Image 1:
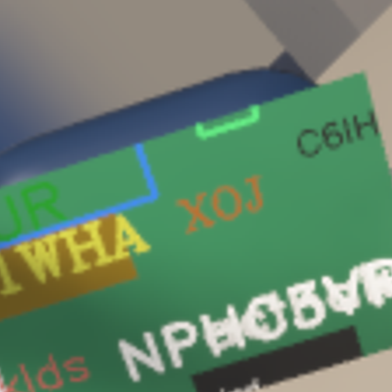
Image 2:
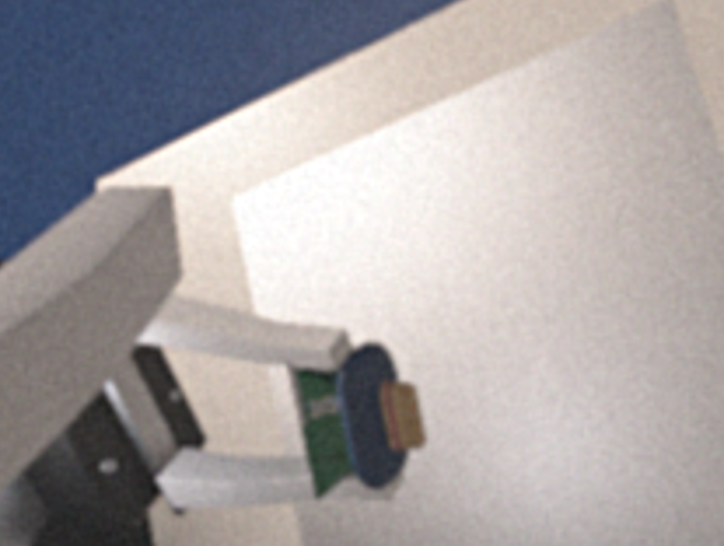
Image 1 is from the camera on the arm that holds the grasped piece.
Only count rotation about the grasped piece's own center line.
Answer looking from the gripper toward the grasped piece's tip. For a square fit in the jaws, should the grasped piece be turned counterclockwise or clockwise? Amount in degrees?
18° clockwise
